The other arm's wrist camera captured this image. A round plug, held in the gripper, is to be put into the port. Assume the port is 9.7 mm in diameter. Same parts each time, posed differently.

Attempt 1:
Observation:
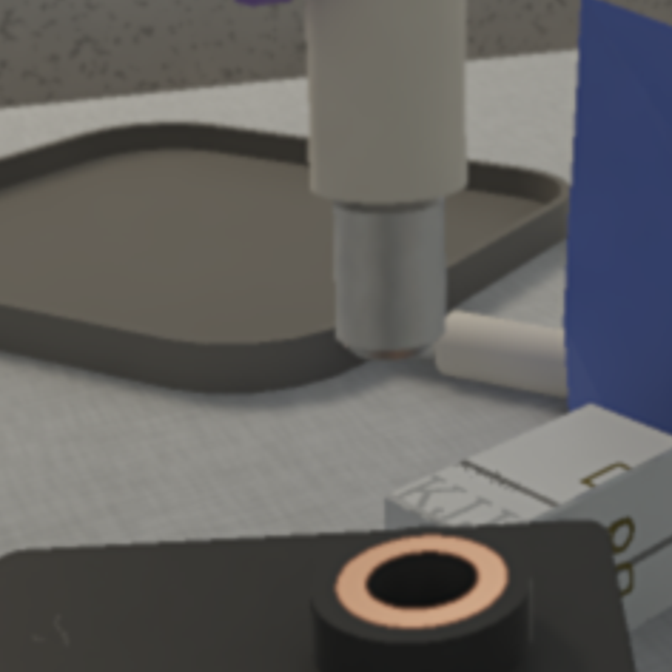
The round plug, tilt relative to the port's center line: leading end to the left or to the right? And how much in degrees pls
0 deg
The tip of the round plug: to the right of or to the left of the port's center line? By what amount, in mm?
left, 2.3 mm
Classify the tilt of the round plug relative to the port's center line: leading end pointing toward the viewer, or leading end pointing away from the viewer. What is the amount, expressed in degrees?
toward, 3 deg
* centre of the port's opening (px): (422, 579)

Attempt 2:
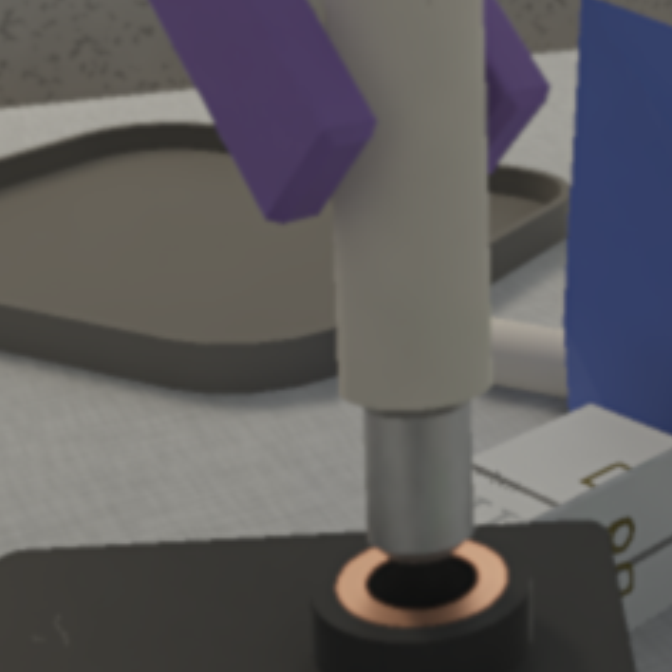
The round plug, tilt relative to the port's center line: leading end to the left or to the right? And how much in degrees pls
right, 1 deg
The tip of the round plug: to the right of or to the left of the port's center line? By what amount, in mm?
left, 0.1 mm
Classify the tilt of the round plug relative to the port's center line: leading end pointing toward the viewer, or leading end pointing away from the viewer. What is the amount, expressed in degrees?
toward, 6 deg
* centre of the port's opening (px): (422, 579)

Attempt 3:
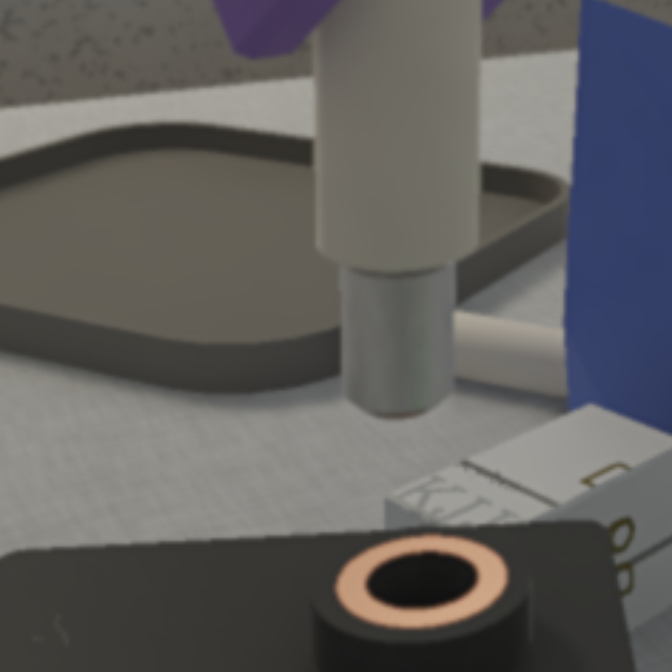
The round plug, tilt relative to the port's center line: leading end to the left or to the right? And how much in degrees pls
left, 1 deg
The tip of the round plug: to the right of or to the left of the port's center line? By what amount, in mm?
left, 1.7 mm
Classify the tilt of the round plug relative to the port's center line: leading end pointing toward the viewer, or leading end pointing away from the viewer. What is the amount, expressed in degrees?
away, 3 deg
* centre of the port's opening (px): (422, 579)

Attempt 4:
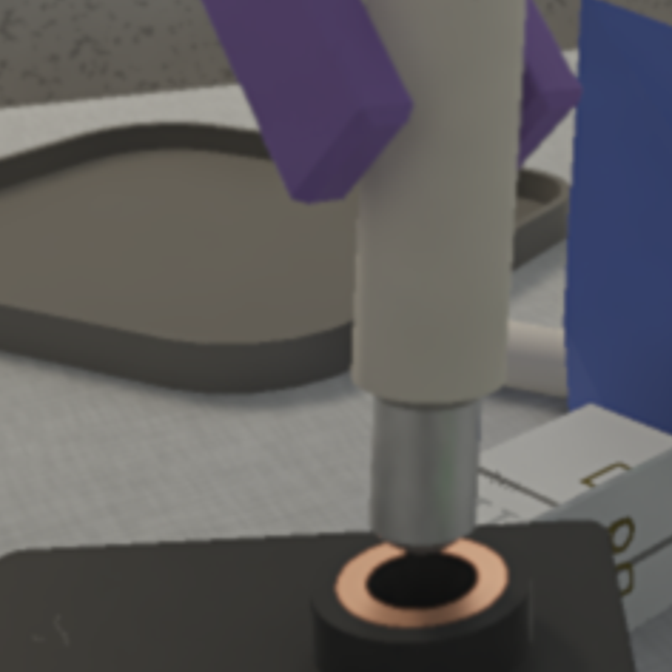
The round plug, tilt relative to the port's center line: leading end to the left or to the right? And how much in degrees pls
left, 3 deg
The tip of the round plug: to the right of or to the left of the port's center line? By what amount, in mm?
0.0 mm
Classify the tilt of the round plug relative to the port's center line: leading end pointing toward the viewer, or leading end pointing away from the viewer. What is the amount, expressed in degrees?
toward, 4 deg
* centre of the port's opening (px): (422, 579)

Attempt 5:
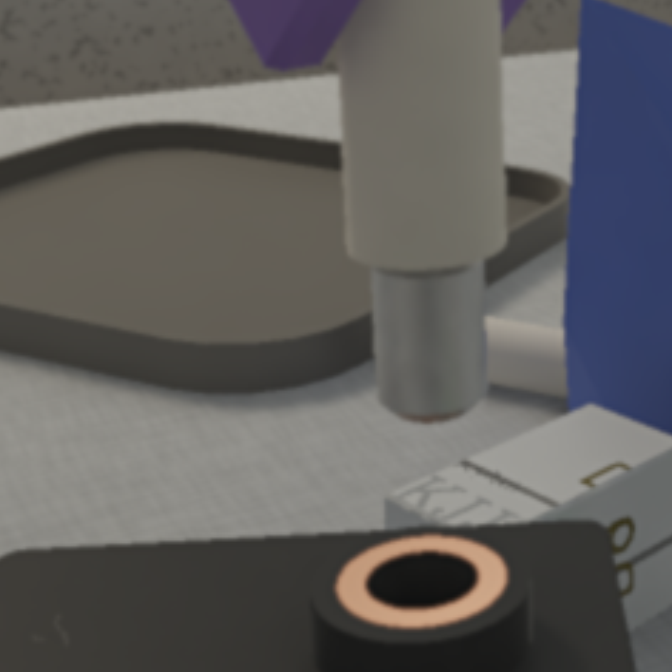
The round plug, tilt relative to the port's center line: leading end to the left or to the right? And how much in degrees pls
right, 1 deg
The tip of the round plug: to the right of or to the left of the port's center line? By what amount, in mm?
right, 1.1 mm
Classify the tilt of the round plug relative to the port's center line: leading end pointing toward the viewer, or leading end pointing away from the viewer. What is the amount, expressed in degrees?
0 deg
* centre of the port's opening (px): (422, 579)

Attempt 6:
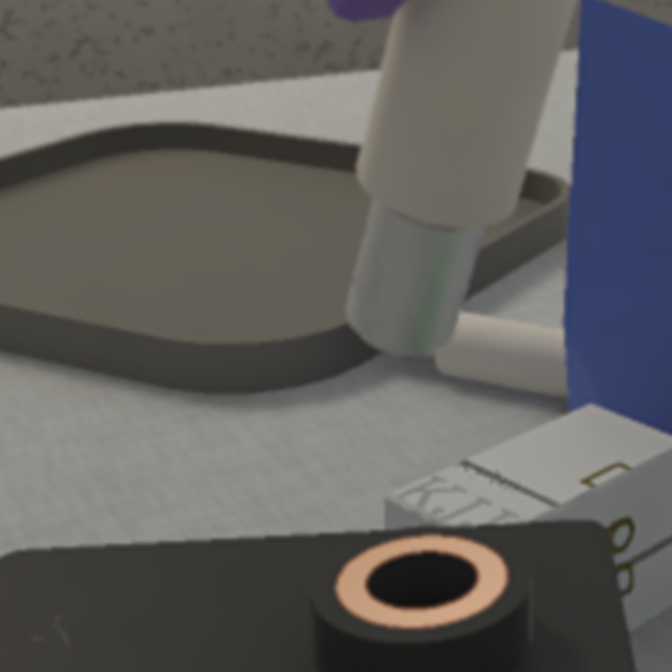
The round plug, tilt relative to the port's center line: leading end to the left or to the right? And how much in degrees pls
left, 14 deg
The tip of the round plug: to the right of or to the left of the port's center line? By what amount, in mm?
left, 1.7 mm
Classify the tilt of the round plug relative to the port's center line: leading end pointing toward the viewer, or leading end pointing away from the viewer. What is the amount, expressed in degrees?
away, 13 deg
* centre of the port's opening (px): (422, 579)

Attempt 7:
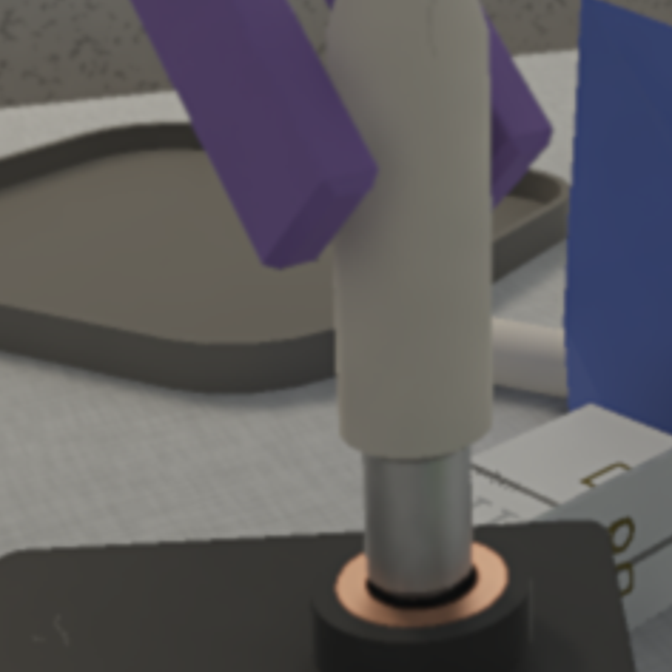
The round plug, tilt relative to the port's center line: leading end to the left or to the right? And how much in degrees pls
0 deg
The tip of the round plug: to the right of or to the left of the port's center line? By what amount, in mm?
left, 0.2 mm
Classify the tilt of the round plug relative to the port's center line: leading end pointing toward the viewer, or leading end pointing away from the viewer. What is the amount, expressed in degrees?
0 deg
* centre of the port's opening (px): (422, 579)

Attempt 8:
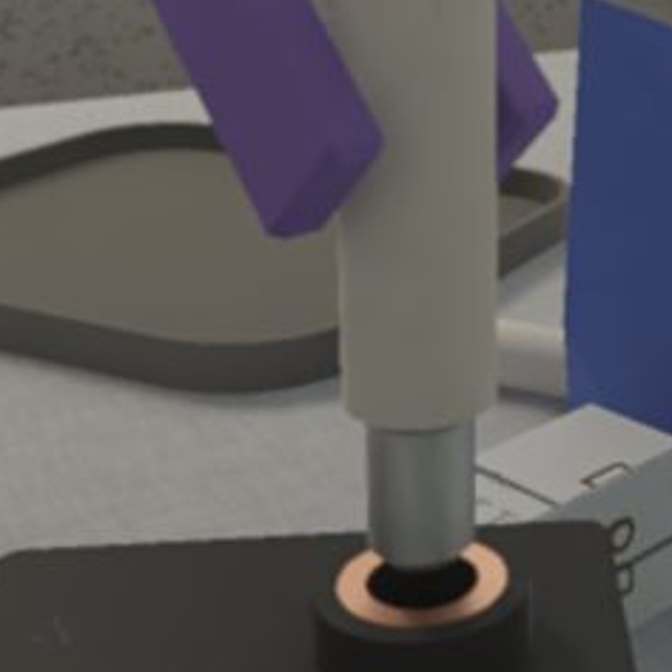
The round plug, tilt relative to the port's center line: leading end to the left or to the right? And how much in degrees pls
0 deg
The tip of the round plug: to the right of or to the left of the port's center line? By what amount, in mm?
0.0 mm
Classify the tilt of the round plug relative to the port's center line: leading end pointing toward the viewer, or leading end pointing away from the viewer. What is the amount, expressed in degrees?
0 deg
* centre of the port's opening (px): (422, 579)
